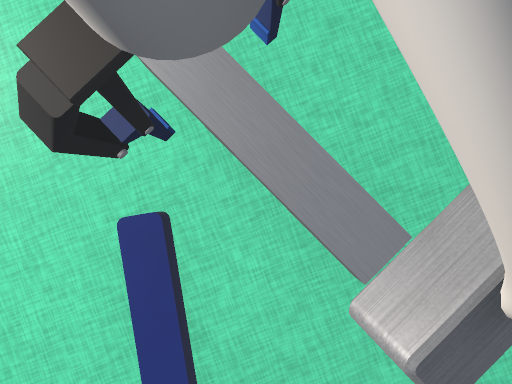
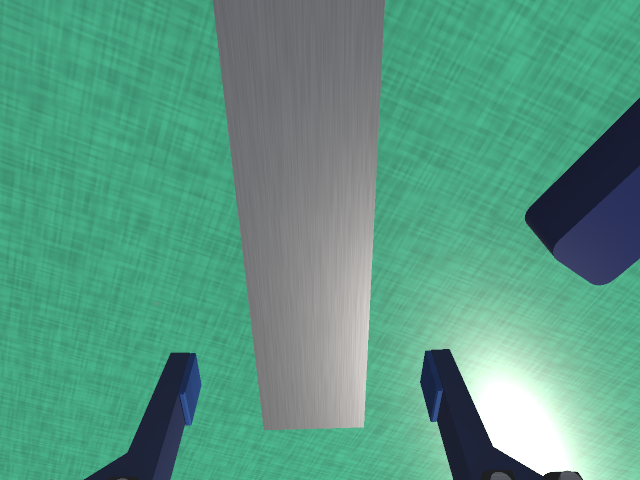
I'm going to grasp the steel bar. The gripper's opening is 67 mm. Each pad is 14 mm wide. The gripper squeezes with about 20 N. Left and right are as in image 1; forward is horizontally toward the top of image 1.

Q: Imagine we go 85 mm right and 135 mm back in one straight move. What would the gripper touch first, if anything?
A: Nothing
